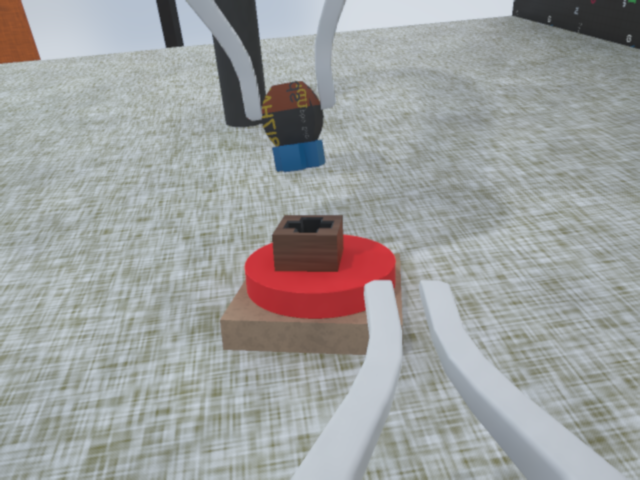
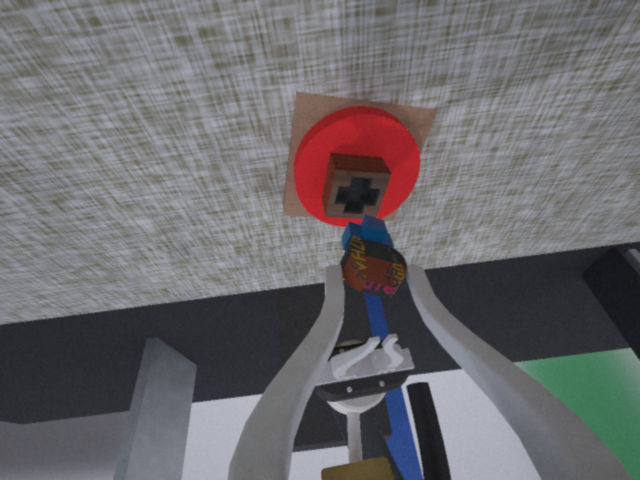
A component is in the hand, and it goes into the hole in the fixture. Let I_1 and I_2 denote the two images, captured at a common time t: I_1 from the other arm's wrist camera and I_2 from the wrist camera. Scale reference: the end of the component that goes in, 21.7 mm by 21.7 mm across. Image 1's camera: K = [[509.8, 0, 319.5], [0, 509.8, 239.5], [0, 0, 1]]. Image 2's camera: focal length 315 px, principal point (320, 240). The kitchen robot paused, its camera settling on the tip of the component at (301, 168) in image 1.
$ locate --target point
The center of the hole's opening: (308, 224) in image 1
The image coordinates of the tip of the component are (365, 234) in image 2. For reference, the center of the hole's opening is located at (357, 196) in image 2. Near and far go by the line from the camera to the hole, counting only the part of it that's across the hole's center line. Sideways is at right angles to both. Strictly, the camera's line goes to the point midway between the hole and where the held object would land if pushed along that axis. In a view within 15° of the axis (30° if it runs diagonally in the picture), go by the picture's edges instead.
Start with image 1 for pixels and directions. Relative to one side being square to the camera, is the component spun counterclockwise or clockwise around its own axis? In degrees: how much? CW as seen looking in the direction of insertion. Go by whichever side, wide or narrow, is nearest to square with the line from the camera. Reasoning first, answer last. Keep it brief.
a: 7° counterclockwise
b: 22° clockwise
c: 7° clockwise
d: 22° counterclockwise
Across its leading end, its midline runs from (281, 170) to (321, 165)
Square to the camera, that would run from (279, 171) to (322, 164)
So it's rolled about 22° clockwise
Final answer: b

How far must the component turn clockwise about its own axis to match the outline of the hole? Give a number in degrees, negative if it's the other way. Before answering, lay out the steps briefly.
Across its leading end, its midline runs from (281, 170) to (321, 165)
Matched to the hole, that would run from (279, 171) to (322, 164)
So it's rolled about 10° clockwise
Final answer: -10

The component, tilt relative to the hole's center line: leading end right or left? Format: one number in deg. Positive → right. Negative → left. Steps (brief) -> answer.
Leading end at (301, 168)
30 mm back along its center line: (290, 102)
If it were straight, that would be at (297, 101)
The difference has a component of 7.2 px left
At about 2.23 px/mm, that's 7.2 / 2.23 = 3.2 mm
Its rear end leans asin(3.2 / 30) = 6° that way, so its leading end points right
Final answer: 6

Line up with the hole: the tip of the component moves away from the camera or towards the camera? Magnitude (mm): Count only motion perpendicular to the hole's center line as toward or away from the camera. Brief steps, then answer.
Image 1: leading end at (301, 168), hole at (308, 224)
Image 2: leading end at (365, 234), hole at (357, 196)
Let g be the gap along the axis, d the offset away from image 1's camera, and s the offset to the right in image 1
s ≈ -2.2 mm
In image 1 it looks 26.4 mm out along the axis: 0.95 g + 0.32 d = 26.4
In image 2 it looks 18.5 mm out along the axis: 0.6 g - 0.75 d + 0.28 s = 18.5
Solving: g = 28.7 mm, d = -2.6 mm
Final answer: Away, 2.6 mm

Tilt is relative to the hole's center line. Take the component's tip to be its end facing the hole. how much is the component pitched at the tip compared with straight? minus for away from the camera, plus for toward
+7°

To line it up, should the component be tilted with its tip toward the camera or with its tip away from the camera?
Tilt it 7° with its tip away from the camera.

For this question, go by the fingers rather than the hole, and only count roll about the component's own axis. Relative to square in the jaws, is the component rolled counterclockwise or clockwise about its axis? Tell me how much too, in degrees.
Clockwise, 18°

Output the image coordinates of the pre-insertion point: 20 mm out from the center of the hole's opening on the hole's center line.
(306, 184)

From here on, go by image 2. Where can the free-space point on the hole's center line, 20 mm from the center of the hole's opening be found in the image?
(365, 218)

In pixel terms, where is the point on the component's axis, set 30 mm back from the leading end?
(374, 275)

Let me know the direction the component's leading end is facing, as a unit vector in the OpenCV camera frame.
[-0.02, -0.58, 0.81]

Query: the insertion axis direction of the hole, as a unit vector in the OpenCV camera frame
[-0.13, -0.67, 0.73]

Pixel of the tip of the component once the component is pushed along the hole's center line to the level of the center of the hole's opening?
(353, 200)

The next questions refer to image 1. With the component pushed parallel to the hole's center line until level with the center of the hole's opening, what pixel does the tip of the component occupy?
(304, 226)
